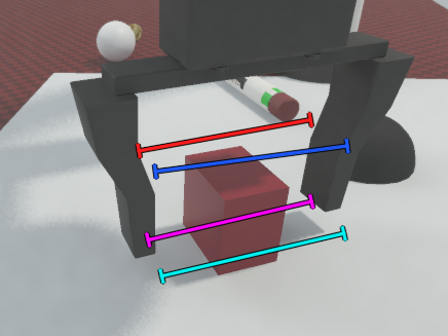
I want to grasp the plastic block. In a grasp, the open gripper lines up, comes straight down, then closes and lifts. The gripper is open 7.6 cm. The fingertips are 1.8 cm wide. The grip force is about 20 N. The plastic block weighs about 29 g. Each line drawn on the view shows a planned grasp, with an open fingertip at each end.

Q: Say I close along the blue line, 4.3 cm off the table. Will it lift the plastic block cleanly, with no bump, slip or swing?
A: No.
